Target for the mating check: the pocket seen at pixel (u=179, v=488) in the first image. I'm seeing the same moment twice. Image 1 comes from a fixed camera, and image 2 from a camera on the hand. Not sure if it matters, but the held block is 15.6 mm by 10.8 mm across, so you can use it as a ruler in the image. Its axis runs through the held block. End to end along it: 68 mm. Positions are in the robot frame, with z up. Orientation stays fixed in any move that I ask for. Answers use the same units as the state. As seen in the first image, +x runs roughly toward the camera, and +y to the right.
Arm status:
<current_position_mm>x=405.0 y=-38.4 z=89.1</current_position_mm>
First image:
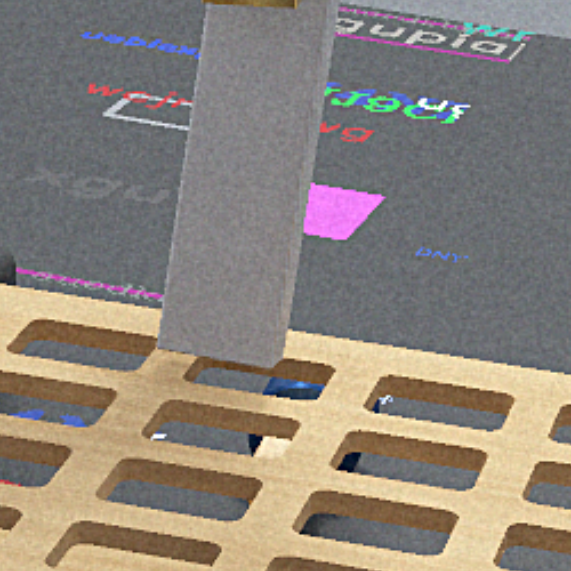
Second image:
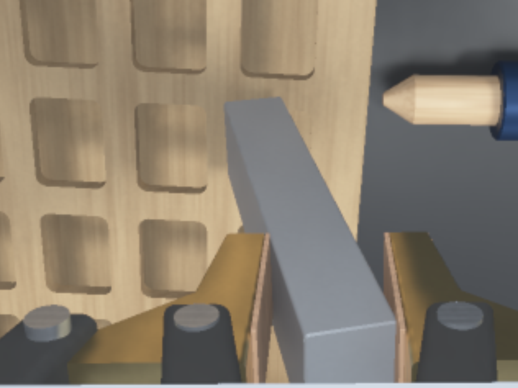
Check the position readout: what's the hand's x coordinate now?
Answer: 405.0 mm

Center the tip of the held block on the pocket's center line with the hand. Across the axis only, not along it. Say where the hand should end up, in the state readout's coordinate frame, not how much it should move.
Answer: x=440.6 y=-45.5 z=89.1
